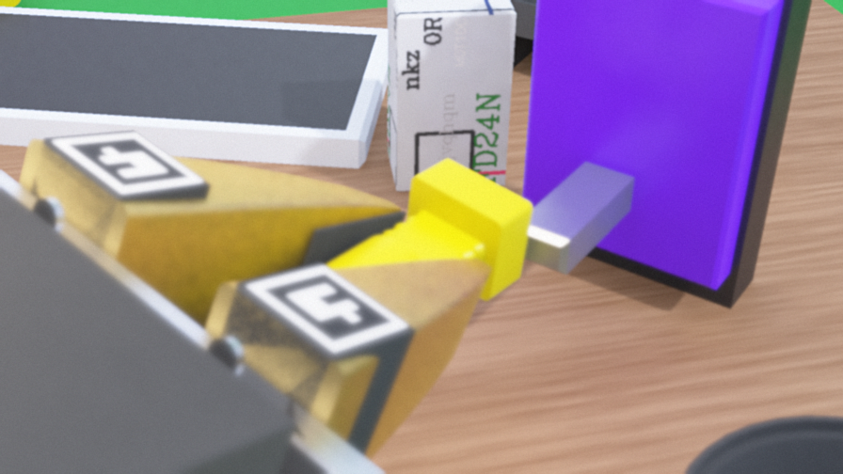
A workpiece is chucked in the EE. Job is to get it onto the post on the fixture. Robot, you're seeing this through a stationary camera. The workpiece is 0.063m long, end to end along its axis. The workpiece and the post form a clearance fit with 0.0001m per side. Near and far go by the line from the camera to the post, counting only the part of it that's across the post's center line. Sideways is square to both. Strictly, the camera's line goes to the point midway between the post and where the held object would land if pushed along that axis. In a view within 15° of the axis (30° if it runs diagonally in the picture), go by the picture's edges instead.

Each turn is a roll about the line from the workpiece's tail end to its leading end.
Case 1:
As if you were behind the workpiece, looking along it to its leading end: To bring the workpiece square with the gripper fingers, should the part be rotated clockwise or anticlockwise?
Clockwise

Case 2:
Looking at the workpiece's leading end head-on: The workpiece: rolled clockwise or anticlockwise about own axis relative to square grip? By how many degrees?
4° clockwise

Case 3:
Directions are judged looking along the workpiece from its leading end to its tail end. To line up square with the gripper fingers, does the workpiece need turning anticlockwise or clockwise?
Anticlockwise
